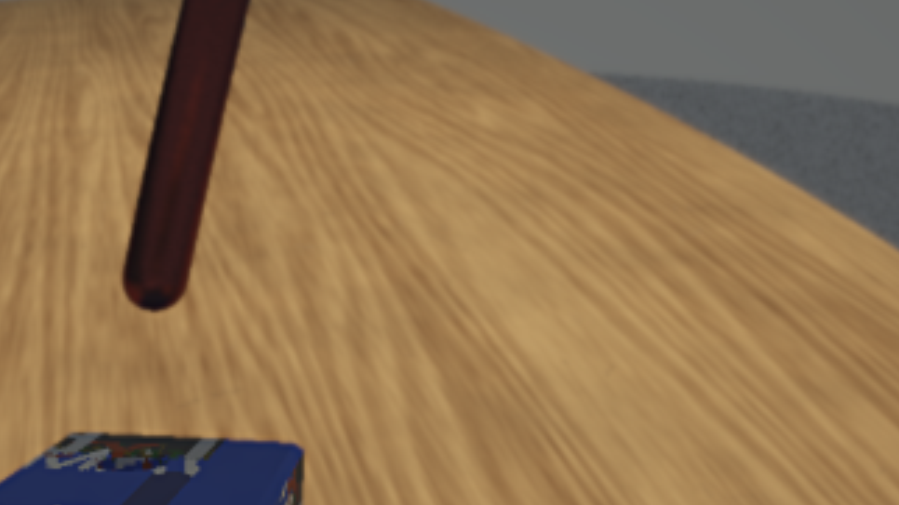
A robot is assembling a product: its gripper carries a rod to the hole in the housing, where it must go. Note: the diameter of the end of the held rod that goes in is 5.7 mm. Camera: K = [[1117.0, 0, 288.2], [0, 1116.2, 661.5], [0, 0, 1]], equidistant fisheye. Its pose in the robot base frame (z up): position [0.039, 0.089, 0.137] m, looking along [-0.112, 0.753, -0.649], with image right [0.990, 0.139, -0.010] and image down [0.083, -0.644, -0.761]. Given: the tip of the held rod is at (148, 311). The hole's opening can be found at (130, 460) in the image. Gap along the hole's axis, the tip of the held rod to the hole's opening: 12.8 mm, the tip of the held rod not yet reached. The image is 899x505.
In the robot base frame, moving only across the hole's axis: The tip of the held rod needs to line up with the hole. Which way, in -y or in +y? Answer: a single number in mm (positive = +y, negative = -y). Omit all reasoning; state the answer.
-1
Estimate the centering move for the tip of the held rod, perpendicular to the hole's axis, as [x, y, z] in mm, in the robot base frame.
[-1.3, -1.2, 0.3]
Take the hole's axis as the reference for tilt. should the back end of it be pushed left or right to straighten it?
left
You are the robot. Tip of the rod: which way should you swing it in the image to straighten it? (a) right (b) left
a
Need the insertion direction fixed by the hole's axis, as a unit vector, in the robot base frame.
[0.00, -0.28, -0.96]
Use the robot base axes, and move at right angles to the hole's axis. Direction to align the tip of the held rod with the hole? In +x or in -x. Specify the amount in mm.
-x, 1 mm
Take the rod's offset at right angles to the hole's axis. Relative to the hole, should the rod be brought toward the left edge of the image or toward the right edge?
It should be brought toward the left edge.
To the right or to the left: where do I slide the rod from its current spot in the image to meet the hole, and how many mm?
To the left, 2 mm
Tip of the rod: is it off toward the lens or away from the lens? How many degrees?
Toward the lens, 6°
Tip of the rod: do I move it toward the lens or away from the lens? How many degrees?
Away from the lens, 6°
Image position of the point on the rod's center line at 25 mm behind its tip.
(209, 27)
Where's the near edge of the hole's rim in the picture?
(129, 469)
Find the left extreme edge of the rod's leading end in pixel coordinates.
(133, 308)
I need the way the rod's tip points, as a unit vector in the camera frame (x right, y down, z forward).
[-0.21, 0.94, 0.29]
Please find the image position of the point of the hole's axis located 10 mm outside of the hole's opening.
(129, 345)
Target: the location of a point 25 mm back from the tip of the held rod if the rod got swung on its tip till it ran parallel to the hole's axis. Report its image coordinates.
(152, 16)
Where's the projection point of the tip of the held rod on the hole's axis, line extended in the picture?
(129, 312)
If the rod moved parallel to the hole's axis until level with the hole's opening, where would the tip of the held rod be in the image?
(148, 457)
